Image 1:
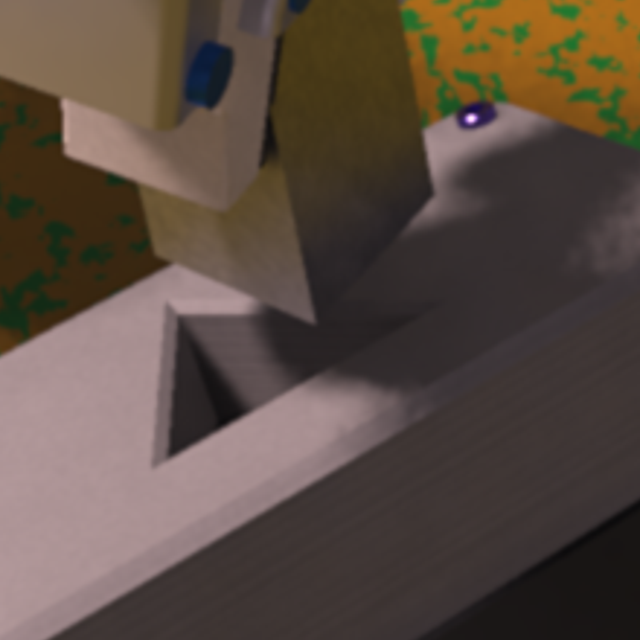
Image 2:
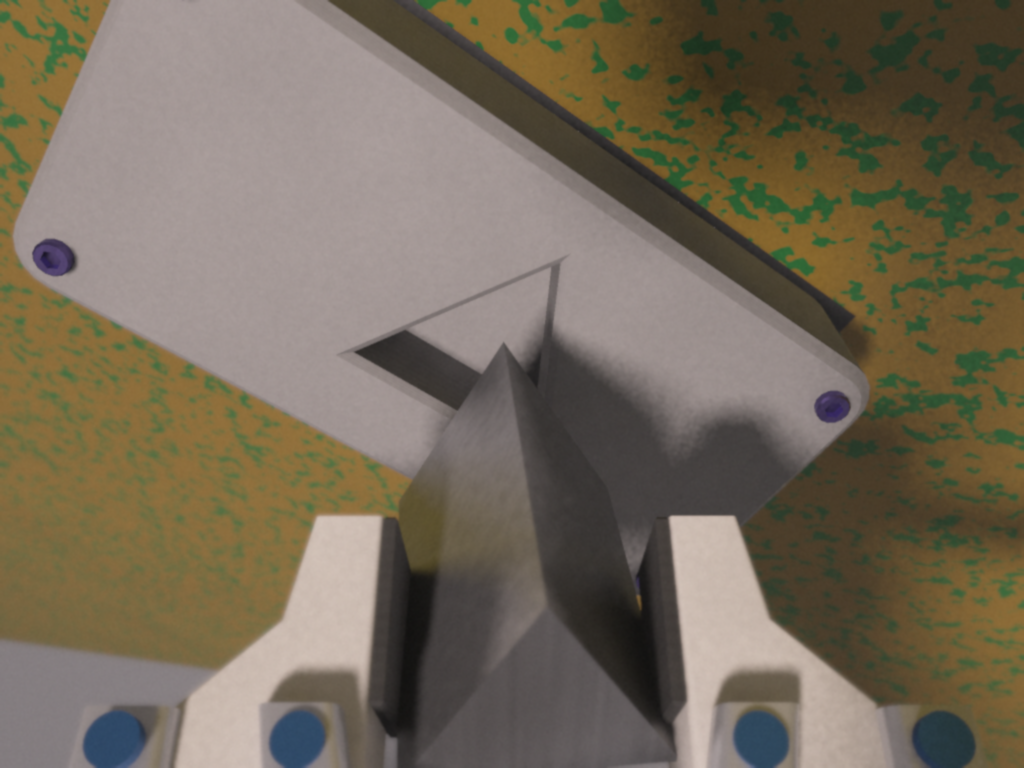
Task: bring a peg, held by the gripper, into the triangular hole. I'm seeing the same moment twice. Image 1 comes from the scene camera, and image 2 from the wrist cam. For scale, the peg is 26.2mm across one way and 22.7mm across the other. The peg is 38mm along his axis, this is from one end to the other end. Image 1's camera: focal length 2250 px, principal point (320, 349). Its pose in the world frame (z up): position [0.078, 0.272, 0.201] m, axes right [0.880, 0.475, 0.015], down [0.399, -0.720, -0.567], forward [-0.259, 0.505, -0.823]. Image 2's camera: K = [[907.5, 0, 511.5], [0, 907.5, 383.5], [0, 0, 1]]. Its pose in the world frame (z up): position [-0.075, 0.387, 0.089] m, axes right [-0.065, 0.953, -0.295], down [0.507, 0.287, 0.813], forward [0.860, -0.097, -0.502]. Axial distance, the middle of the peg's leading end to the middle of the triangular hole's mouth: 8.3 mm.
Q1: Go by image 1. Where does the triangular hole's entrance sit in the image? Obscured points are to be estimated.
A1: (254, 353)
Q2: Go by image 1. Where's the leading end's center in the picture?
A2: (301, 256)
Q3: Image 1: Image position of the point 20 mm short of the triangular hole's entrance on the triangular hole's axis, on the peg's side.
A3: (185, 159)
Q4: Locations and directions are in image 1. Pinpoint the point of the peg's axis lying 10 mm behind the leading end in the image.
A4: (279, 152)
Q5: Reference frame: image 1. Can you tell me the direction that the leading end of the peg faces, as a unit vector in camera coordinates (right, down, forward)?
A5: [0.19, 0.89, 0.42]
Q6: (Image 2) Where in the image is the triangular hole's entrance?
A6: (483, 365)
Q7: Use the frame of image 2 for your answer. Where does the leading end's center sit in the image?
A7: (503, 447)
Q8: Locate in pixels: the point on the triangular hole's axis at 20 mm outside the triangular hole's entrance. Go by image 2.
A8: (478, 462)
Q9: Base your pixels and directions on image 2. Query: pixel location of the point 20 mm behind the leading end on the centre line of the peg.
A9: (521, 571)
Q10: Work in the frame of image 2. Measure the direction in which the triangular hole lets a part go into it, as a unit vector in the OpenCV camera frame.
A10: [0.00, -0.53, 0.85]
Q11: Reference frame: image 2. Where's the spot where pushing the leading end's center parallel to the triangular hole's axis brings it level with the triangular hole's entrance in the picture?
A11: (504, 409)
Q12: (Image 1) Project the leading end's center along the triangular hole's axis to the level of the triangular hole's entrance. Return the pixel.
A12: (328, 335)
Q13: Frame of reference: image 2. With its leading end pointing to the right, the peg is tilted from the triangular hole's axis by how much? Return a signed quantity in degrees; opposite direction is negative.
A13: -6
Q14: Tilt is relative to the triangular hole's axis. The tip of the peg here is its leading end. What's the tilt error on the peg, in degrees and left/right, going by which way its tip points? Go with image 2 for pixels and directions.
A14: 6° left
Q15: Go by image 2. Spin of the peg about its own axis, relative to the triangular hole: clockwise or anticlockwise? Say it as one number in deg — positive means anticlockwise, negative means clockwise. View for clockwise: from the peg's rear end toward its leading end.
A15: 35
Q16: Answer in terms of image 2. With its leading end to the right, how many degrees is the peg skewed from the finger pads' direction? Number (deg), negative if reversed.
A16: -6
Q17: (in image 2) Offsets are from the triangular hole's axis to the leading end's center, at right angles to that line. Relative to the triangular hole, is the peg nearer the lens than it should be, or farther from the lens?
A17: Farther
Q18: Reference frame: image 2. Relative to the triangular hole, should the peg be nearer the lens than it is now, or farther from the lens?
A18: Nearer
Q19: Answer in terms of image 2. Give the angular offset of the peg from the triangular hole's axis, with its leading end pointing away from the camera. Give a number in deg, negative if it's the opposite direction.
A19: -3
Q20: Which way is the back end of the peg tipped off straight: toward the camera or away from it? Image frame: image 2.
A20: The back end is tipped away from the camera.
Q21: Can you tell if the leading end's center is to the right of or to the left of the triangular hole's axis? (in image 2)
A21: right
